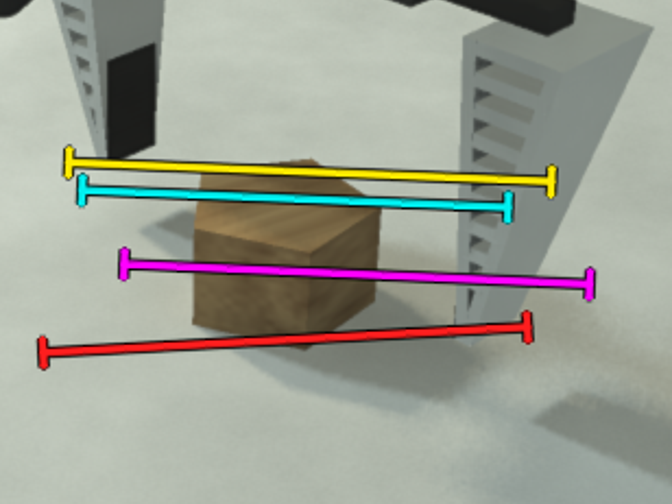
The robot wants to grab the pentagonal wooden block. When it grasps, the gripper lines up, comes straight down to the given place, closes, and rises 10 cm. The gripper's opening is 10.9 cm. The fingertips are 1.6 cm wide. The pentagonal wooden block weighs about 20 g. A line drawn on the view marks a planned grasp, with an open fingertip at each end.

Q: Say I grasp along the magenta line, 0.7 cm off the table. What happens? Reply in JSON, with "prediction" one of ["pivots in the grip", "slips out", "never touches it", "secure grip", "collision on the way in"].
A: {"prediction": "secure grip"}
